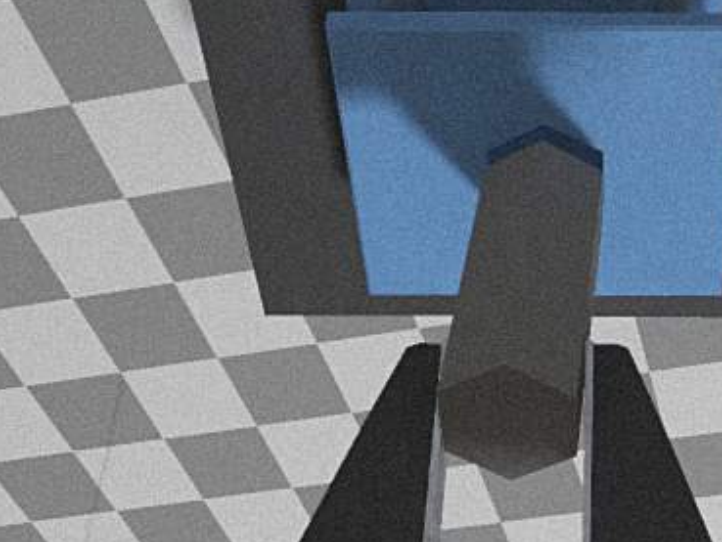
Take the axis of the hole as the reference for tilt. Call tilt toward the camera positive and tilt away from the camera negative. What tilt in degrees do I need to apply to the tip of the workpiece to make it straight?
+5°
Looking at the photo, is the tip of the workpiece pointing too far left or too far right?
It's pointing too far right.
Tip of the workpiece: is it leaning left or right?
Right.
